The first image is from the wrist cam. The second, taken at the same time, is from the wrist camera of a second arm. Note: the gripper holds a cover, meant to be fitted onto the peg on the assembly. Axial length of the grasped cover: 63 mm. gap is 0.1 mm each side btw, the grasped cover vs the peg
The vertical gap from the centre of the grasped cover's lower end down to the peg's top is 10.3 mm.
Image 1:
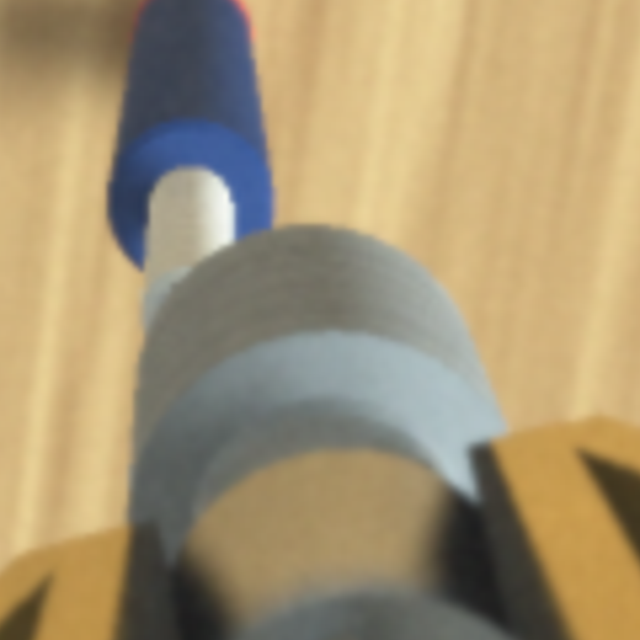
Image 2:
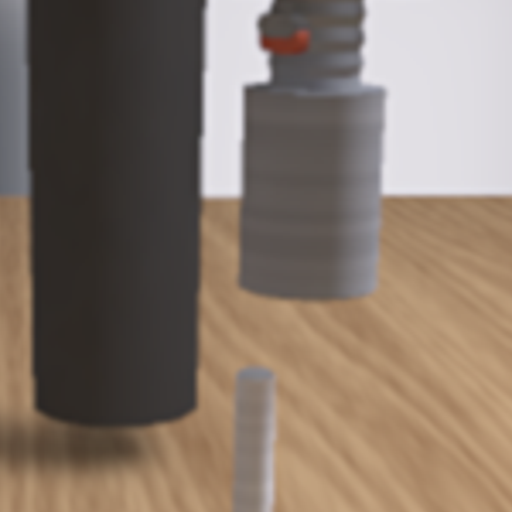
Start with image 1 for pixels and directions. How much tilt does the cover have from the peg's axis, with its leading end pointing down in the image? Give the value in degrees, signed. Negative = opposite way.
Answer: -1
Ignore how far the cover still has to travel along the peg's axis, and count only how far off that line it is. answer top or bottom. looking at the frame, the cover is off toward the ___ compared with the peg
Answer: bottom
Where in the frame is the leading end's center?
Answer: (307, 394)
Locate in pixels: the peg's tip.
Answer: (189, 317)
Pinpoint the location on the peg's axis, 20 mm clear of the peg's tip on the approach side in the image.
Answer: (187, 408)
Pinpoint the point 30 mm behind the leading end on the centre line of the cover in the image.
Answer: (336, 578)
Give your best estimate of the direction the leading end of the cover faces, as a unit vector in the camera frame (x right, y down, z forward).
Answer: [-0.05, -0.34, 0.94]
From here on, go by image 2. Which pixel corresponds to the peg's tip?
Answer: (255, 370)
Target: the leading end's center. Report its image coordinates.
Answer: (306, 288)
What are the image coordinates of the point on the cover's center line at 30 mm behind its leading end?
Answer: (316, 29)
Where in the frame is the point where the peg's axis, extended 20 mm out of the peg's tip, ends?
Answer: (259, 206)
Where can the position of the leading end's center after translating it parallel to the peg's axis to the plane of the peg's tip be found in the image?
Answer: (304, 371)
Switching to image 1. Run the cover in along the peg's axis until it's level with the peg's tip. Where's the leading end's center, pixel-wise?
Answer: (300, 349)
